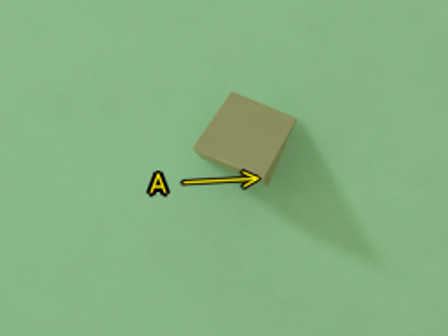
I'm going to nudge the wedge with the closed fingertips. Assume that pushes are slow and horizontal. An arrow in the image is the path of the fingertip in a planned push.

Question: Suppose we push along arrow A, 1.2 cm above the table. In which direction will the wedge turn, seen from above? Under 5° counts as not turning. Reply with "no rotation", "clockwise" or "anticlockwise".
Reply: anticlockwise
